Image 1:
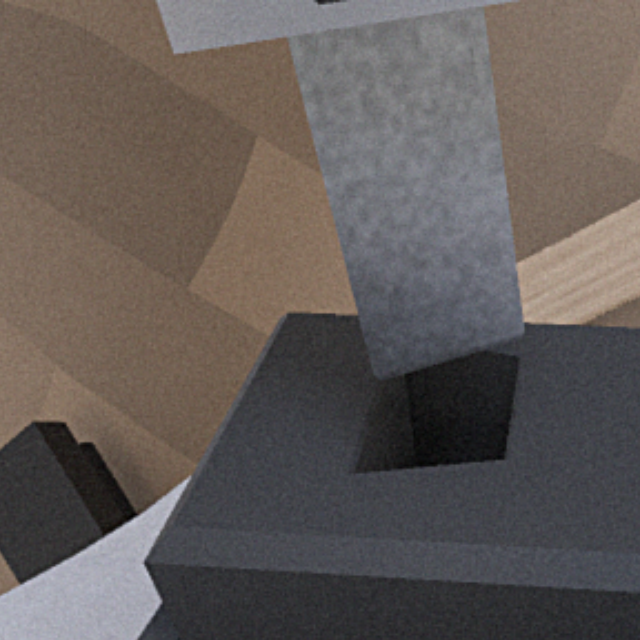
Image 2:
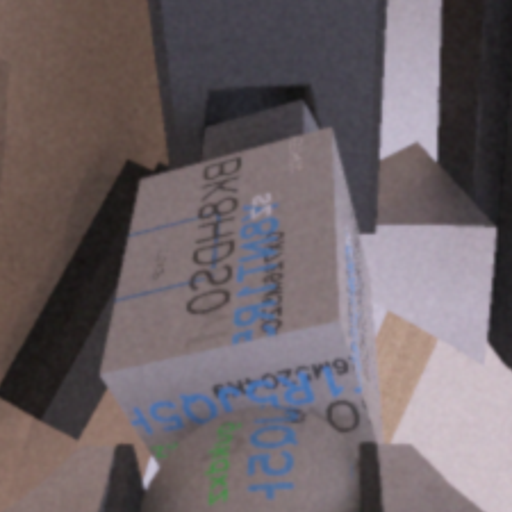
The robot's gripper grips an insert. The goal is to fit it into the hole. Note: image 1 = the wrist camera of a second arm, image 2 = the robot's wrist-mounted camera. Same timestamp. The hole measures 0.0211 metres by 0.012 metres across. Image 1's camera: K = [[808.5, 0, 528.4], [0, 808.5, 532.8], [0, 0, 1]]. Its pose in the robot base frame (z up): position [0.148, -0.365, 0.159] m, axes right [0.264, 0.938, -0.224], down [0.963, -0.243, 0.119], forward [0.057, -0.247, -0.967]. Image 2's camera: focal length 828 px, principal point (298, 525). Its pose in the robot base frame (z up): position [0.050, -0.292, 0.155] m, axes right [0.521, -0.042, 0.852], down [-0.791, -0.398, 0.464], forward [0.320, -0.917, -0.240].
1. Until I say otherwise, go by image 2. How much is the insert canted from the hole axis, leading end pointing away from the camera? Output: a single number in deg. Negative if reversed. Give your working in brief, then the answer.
Leading end at (265, 147)
50 mm back along its center line: (254, 375)
If it were straight, that would be at (307, 323)
The difference has a component of 41.1 px further from the camera
At about 7.54 px/mm, that's 41.1 / 7.54 = 5.5 mm
Its back end leans asin(5.5 / 50) = 6° that way, so its leading end points nearer to the camera
Final answer: -6
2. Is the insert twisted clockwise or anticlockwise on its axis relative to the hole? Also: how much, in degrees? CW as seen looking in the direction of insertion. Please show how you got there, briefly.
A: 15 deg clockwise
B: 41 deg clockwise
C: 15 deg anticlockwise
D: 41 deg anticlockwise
Across its leading end, its midline runs from (207, 164) to (326, 131)
Matched to the hole, that would run from (203, 148) to (328, 147)
So it's rolled about 15° anticlockwise
Final answer: C
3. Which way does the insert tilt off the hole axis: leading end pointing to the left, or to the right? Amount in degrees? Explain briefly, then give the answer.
Leading end at (265, 147)
50 mm back along its center line: (254, 375)
If it were straight, that would be at (307, 323)
The difference has a component of 65.4 px to the left
At about 8.85 px/mm, that's 65.4 / 8.85 = 7.4 mm
Its back end leans asin(7.4 / 50) = 9° that way, so its leading end points to the right
Final answer: right, 9 deg
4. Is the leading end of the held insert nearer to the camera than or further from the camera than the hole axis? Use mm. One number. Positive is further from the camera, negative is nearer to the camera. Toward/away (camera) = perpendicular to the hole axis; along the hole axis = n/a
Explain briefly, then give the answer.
Image 2: leading end at (265, 147), hole at (261, 129)
Image 1: leading end at (441, 317), hole at (445, 397)
Let g be the gap along the axis, d the offset away from image 2's camera, and s the offset to the right in image 2
s ≈ 0.0 mm
In image 2 it looks 2.6 mm out along the axis: 0.34 g + 0.94 d = 2.6
In image 1 it looks 6.5 mm out along the axis: 0.82 g - 0.58 s = 6.5
Solving: g = 7.9 mm, d = -0.1 mm
Final answer: -0.1
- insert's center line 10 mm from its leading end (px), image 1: (416, 190)
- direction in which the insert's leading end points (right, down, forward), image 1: [0.12, 0.79, 0.60]
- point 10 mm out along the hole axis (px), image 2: (267, 154)
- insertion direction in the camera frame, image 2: [-0.12, -0.71, 0.70]
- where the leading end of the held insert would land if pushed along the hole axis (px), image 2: (261, 128)
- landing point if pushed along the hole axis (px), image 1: (447, 397)
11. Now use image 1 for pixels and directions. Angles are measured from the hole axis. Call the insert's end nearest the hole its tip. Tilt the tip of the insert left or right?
Left
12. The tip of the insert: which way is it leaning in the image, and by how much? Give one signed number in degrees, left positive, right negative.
-6°
